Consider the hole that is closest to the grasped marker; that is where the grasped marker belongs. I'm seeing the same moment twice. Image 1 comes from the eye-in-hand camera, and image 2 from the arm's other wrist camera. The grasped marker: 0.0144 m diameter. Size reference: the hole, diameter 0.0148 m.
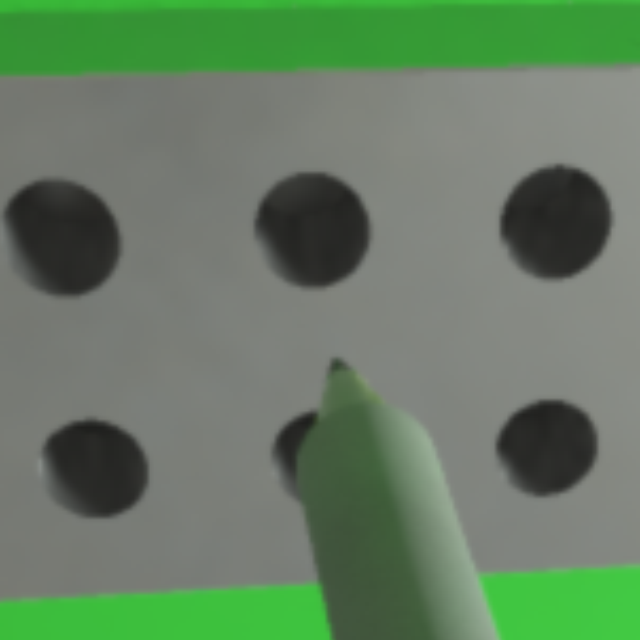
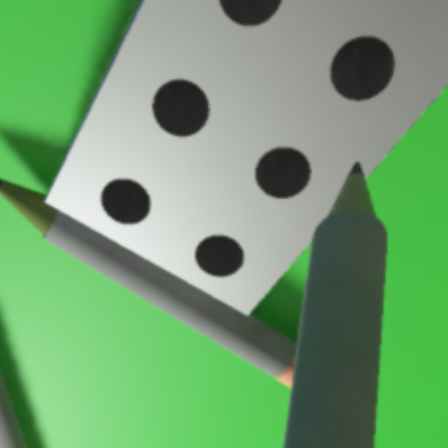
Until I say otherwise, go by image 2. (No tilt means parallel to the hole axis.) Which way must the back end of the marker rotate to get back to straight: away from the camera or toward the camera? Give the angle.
Toward the camera, 2°
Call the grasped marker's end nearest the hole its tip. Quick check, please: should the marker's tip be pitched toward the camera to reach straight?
No
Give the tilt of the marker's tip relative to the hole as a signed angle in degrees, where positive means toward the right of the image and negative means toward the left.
+2°
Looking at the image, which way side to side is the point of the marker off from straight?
Right
